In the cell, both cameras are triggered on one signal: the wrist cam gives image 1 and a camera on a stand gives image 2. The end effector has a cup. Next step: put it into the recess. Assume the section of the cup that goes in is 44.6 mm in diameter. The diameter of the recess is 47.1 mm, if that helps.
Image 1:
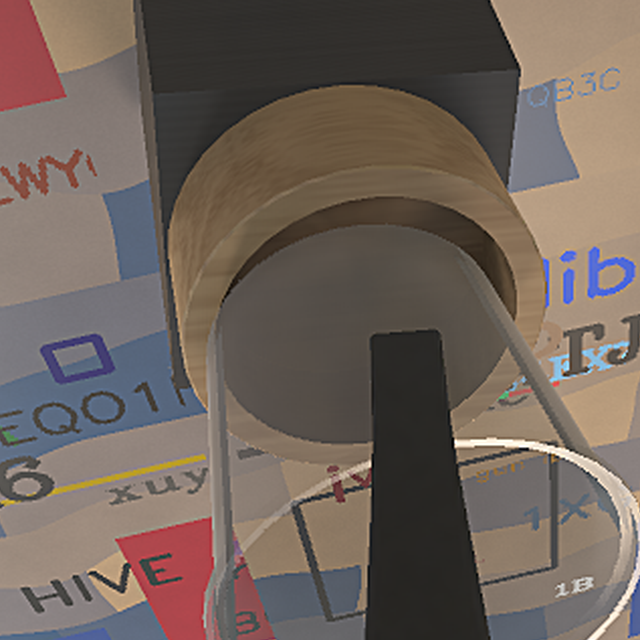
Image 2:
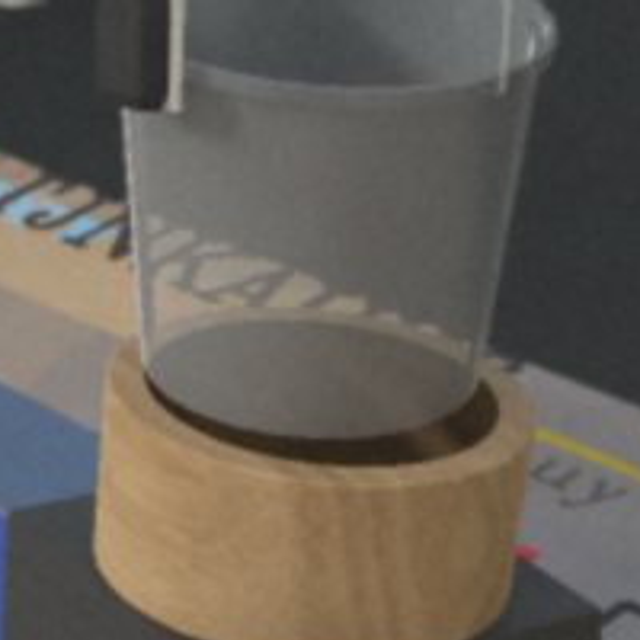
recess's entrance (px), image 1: (368, 329)
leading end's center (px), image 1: (354, 344)
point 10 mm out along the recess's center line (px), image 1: (382, 370)
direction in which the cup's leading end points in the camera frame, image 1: [-0.20, -0.63, 0.75]
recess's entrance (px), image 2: (323, 389)
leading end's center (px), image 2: (311, 360)
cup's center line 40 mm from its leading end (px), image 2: (328, 66)
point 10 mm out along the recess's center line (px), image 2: (331, 318)
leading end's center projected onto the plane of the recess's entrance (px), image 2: (308, 381)
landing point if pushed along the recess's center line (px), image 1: (350, 332)

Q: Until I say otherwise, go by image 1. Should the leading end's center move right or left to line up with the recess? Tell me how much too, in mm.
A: right, 2.8 mm

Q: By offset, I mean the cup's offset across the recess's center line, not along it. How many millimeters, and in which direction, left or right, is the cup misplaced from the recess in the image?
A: 2.8 mm, left

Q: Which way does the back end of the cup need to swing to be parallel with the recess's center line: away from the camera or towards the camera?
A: towards

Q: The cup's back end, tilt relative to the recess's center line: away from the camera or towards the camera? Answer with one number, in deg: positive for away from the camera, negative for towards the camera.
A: 4

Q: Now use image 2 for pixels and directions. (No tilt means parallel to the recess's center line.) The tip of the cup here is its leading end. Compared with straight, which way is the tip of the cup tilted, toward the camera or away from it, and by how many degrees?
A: Away from the camera, 3°

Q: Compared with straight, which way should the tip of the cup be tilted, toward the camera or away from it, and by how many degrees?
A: Toward the camera, 3°
